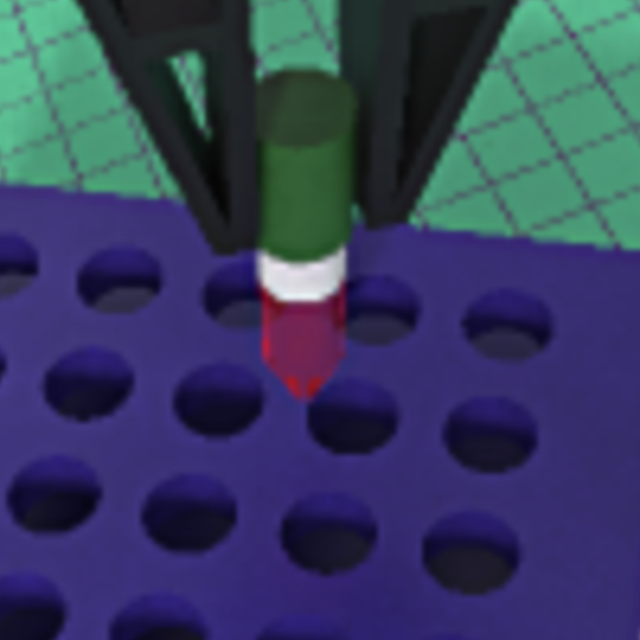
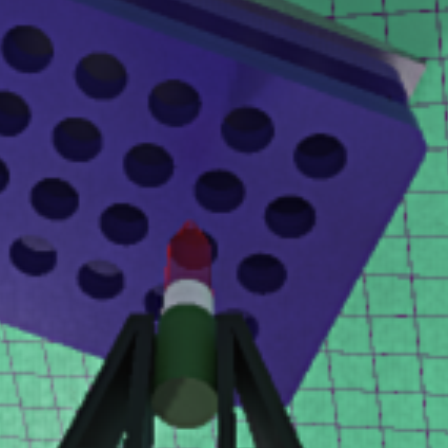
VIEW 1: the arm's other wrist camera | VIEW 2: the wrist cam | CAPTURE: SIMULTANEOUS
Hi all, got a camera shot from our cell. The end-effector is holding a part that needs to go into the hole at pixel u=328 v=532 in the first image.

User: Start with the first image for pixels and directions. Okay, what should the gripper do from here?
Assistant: Shift the part 1.8 mm to the right and 13.1 mm toward the viewer. Then push it straight in.
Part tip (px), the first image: (304, 392)
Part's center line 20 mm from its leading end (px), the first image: (302, 269)
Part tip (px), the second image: (190, 224)
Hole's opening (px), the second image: (193, 249)
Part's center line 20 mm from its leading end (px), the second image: (188, 299)
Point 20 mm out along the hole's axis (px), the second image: (188, 322)
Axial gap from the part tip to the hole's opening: 8.5 mm
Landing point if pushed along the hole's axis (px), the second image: (192, 197)
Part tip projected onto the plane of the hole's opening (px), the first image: (307, 437)

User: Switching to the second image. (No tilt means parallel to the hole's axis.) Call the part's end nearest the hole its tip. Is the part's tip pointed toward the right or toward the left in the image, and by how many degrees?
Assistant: Toward the left, 2°
